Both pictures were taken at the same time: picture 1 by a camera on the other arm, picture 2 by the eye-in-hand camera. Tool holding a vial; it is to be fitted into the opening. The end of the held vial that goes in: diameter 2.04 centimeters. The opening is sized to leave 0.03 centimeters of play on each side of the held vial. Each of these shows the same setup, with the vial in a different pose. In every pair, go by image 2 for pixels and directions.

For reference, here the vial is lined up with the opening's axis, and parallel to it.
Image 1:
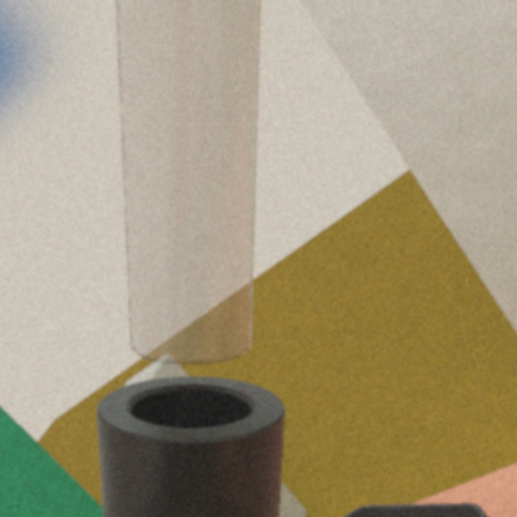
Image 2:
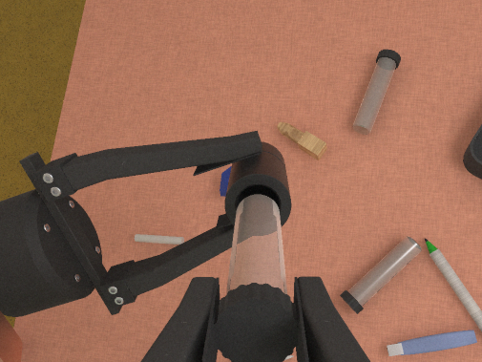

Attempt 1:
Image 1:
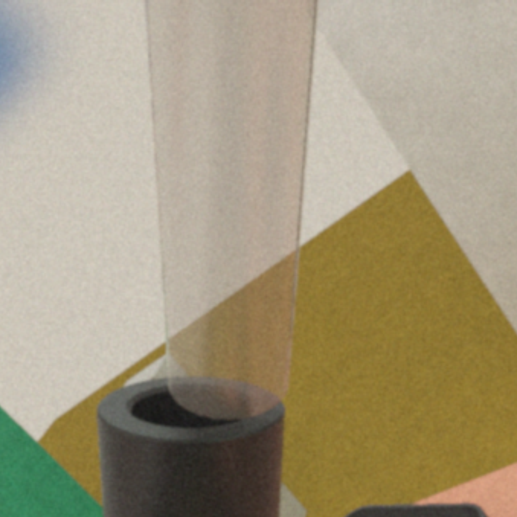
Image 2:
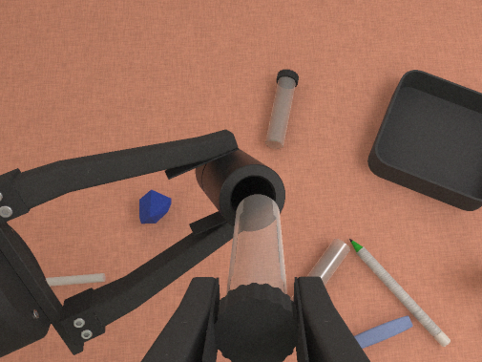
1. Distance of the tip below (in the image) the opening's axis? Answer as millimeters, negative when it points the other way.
6.4
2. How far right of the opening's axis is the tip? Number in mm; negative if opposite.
1.1
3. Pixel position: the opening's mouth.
[253, 198]
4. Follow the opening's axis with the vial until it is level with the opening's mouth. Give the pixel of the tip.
[255, 211]

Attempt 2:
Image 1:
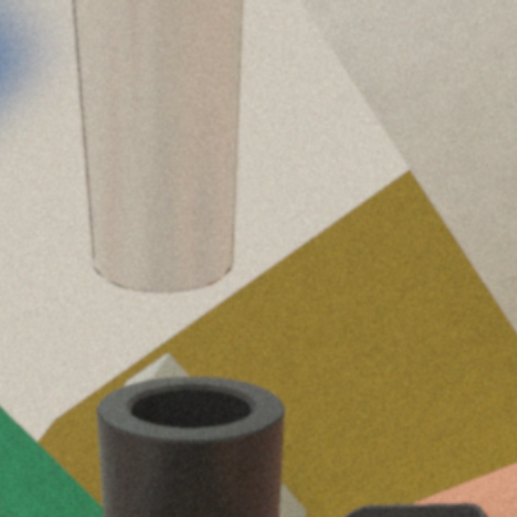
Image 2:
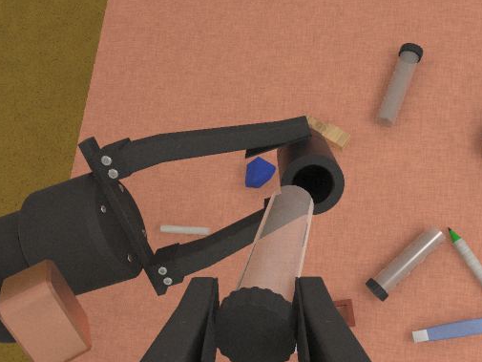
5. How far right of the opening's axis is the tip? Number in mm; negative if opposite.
-11.8
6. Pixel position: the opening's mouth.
[312, 185]
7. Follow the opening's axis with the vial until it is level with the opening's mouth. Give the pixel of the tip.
[288, 186]
